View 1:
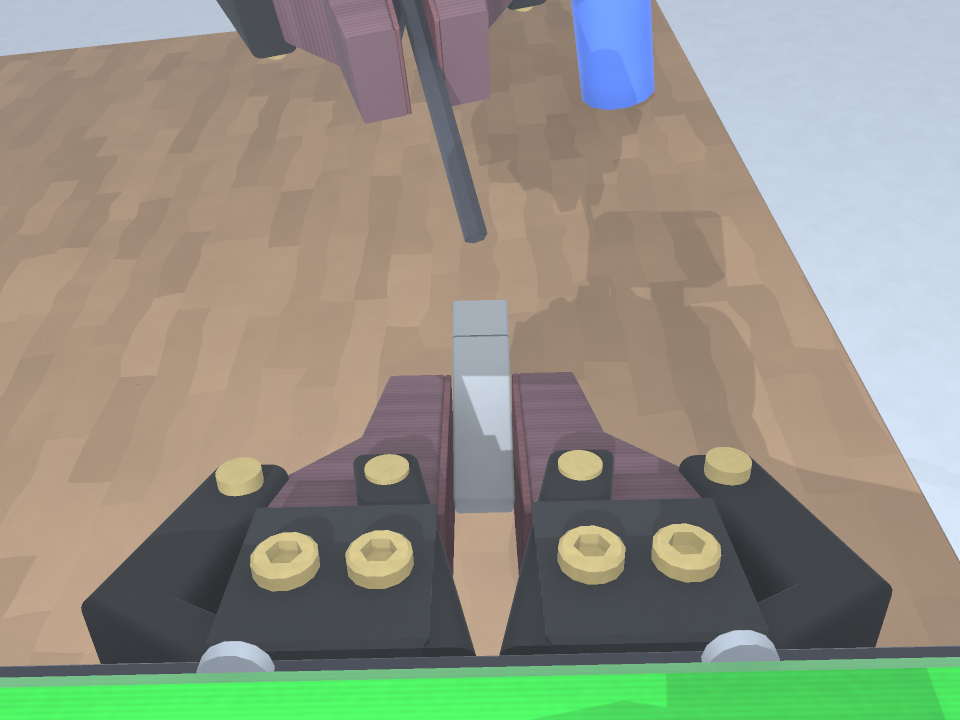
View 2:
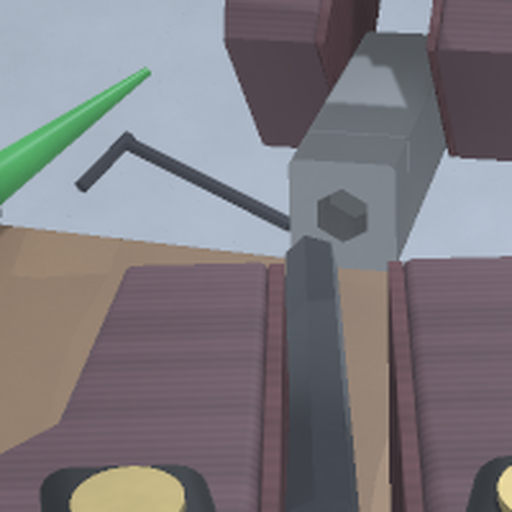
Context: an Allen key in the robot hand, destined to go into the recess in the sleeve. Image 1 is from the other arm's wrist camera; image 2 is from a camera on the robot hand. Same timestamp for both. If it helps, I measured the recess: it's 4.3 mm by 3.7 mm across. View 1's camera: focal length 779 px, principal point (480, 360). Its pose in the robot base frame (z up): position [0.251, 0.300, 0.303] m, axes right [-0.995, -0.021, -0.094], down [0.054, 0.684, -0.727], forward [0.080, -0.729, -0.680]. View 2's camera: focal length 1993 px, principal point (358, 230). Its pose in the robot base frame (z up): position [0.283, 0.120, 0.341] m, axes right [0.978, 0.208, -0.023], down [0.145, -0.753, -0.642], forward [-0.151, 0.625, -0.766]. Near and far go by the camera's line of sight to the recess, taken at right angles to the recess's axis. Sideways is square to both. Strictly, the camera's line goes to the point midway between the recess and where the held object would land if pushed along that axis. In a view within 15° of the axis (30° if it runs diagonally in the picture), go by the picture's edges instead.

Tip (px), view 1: (476, 239)
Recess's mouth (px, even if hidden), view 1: (480, 313)
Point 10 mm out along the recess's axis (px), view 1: (478, 254)
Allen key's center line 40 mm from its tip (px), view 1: (414, 14)
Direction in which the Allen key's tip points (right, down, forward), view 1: [0.25, 0.94, -0.21]
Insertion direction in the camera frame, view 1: [0.02, 0.93, -0.38]
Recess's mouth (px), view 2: (342, 215)
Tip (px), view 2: (311, 259)
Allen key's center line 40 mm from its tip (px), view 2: (321, 491)
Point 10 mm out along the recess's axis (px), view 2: (312, 275)
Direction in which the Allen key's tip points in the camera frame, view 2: [-0.04, -0.27, 0.96]
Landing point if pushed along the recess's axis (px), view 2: (345, 192)
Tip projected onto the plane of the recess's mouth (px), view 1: (478, 307)
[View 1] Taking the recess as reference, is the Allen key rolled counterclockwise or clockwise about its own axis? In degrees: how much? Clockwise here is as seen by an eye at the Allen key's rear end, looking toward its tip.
Counterclockwise, 13.5°
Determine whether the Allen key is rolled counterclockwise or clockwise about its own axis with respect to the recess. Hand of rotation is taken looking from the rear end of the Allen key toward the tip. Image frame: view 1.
Counterclockwise
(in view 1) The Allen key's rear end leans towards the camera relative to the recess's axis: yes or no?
Yes
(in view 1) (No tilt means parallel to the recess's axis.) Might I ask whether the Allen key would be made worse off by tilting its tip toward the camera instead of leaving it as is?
No
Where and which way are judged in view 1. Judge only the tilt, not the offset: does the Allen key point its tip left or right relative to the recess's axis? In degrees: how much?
Right, 13.5°
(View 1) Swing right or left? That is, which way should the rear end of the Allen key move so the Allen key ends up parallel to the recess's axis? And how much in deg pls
Right, 13.5°
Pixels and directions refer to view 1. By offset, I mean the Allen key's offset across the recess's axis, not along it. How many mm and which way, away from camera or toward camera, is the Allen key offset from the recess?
2 mm toward the camera.
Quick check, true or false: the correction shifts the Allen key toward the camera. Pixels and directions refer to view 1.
False
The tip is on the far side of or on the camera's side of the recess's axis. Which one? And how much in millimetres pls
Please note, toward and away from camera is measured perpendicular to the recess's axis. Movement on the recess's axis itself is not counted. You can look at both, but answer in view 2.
Camera's side, 2 mm
